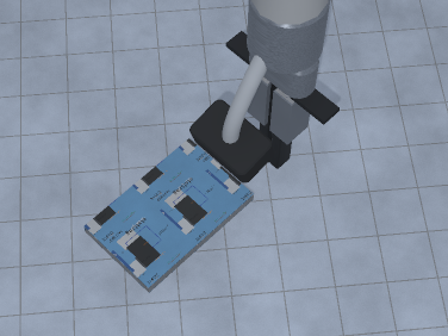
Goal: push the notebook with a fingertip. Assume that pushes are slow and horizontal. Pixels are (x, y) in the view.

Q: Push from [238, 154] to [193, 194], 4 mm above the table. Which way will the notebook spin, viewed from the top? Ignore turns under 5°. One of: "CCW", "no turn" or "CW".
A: no turn
